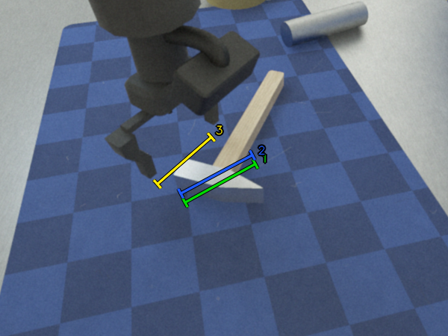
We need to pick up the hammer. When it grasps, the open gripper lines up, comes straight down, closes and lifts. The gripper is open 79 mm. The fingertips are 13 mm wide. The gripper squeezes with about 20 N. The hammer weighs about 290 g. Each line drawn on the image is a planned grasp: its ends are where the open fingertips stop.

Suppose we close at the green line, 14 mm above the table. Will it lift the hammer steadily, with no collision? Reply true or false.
true
